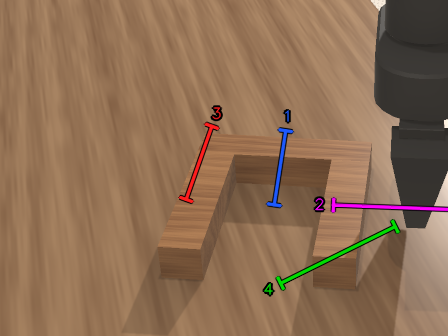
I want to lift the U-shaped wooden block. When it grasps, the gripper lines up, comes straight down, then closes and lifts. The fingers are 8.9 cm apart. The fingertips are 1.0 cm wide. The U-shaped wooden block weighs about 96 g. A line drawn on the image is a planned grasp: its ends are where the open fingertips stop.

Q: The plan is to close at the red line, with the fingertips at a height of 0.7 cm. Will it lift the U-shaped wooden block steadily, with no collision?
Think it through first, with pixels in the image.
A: Open fingertips: [186, 199] and [211, 126]
Way in: a finger hits the U-shaped wooden block at [188, 183].
Answer: No
